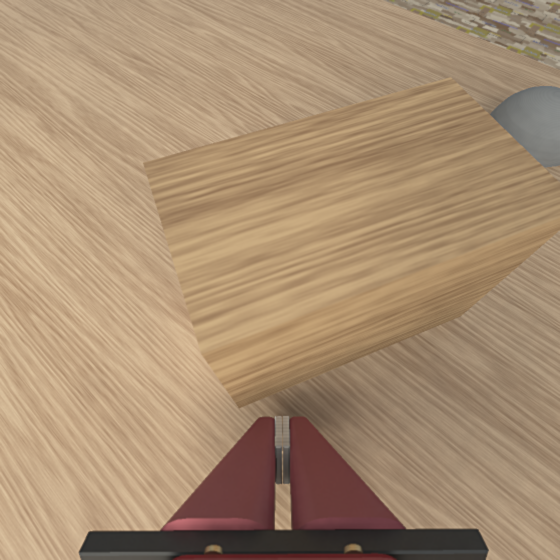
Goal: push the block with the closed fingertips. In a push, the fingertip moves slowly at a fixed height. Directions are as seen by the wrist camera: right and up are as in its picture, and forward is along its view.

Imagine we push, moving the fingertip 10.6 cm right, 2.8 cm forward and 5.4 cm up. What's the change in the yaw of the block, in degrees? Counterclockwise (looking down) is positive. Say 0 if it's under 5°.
0
